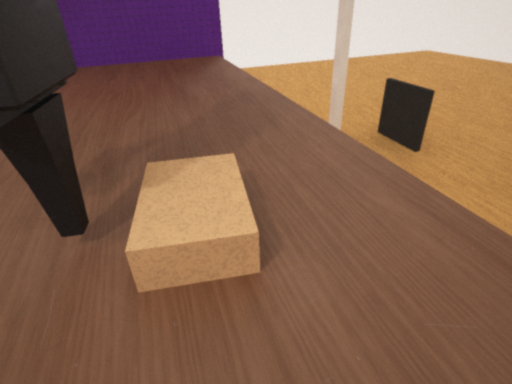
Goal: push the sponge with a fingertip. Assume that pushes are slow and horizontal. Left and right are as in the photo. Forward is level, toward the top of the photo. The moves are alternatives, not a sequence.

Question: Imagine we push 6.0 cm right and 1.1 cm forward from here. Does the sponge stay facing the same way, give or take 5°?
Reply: Yes

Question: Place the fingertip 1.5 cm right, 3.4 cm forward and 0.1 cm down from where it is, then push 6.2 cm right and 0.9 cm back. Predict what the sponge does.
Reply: It slides, and turns clockwise by about 20° (seen from above).

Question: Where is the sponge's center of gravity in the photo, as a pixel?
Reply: (195, 209)

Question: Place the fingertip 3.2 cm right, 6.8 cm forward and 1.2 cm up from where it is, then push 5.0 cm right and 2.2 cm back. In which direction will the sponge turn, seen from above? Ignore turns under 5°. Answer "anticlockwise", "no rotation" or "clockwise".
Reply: clockwise

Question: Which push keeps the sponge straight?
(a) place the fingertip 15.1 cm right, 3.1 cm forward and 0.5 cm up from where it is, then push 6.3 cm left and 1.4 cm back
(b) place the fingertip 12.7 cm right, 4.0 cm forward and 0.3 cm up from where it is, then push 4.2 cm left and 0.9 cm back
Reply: (a)

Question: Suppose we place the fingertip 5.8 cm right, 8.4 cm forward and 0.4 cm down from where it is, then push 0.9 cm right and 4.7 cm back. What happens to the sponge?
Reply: It slides along with almost no turn.

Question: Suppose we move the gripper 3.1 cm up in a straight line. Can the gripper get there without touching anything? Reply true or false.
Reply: true

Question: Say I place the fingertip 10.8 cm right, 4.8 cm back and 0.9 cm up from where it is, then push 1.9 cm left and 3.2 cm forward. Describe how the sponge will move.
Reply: It slides along with almost no turn.

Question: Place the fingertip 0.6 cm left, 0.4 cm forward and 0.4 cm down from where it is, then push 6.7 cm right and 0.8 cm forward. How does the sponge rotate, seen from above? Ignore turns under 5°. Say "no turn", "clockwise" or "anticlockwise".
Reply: no turn

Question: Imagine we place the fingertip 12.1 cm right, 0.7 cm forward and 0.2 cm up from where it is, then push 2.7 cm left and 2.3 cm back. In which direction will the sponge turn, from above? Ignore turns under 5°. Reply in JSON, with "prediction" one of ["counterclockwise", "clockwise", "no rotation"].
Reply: {"prediction": "clockwise"}

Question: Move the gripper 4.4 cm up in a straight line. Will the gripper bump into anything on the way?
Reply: No.

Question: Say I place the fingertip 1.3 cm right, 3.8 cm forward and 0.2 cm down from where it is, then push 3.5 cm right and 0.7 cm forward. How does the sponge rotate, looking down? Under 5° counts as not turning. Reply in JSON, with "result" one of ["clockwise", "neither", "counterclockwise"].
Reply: {"result": "clockwise"}

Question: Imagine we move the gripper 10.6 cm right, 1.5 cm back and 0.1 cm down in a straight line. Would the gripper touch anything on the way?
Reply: Yes
